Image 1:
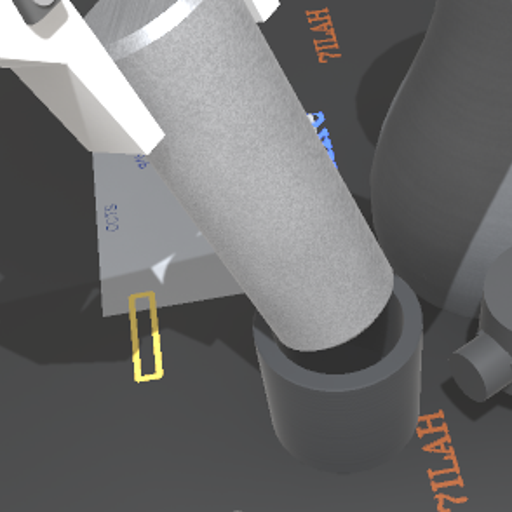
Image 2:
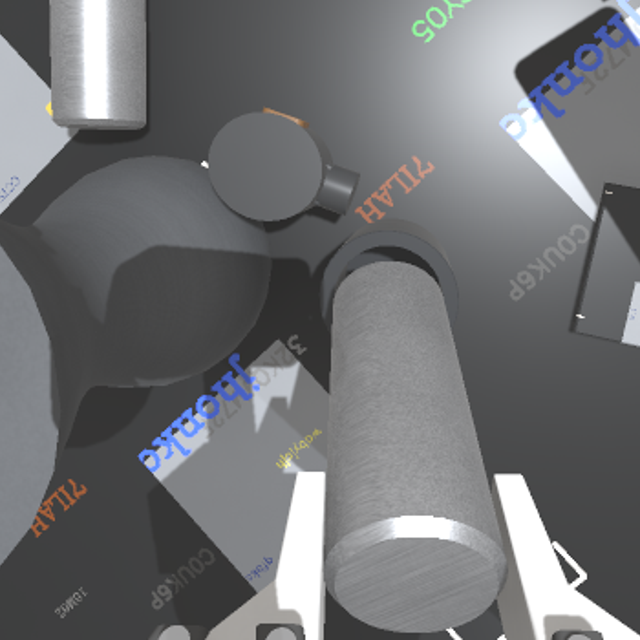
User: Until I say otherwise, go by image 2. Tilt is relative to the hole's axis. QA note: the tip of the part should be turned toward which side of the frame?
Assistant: Right

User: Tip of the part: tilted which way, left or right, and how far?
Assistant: 6° to the left

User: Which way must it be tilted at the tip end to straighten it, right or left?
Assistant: right

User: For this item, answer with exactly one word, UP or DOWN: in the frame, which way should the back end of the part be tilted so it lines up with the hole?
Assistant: UP

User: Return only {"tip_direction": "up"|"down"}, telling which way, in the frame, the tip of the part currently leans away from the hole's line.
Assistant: {"tip_direction": "up"}
